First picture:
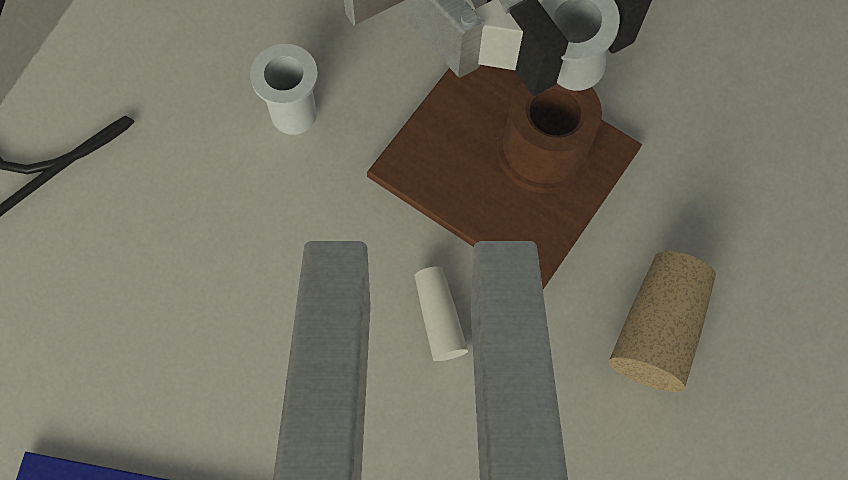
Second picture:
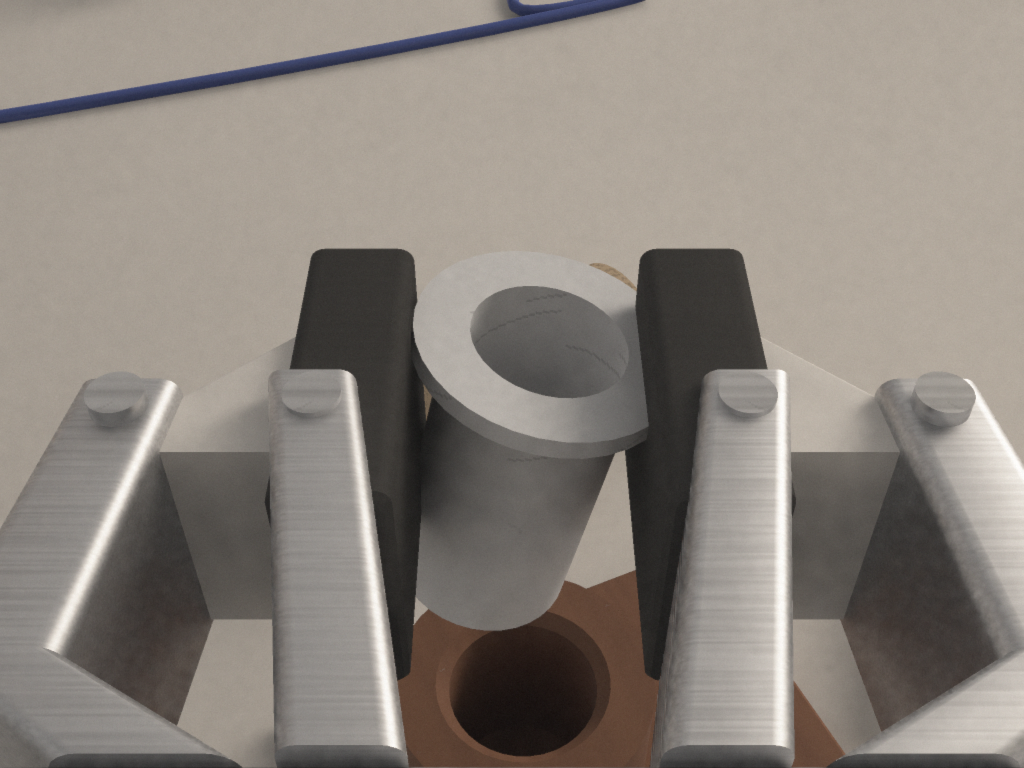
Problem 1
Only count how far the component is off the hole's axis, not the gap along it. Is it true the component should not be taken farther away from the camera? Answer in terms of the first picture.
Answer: Yes
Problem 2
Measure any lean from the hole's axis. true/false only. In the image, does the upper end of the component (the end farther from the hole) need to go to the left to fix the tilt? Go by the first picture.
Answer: false
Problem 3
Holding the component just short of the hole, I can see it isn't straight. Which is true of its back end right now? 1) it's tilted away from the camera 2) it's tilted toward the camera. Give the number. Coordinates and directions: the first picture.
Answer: 2
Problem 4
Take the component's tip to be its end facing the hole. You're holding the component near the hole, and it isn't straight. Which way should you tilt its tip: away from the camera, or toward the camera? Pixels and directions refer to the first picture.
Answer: toward
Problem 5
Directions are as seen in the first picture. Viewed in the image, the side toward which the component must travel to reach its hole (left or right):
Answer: Left
